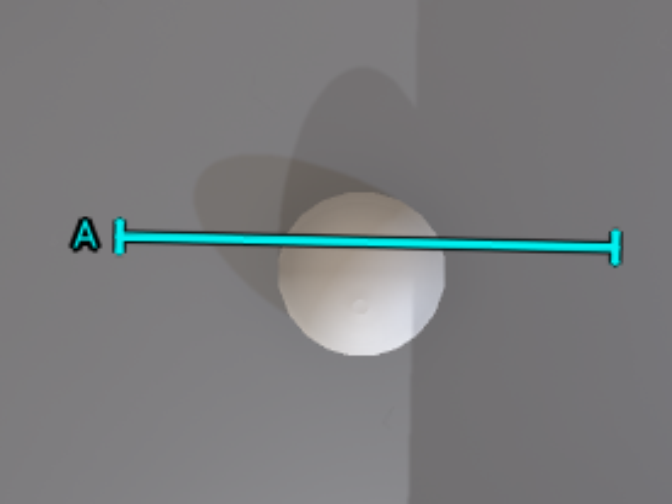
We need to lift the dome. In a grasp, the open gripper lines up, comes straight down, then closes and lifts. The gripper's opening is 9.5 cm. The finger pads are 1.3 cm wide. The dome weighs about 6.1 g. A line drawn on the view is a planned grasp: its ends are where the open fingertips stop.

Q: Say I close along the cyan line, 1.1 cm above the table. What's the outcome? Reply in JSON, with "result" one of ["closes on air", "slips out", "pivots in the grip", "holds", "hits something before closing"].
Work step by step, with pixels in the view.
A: Open fingertips: (119, 236) and (615, 247)
Way in: clear.
The fingers overlap it by 0.5 cm from their tips.
They meet a corner or a slope.
That's too steep for friction to hold.
Answer: {"result": "slips out"}
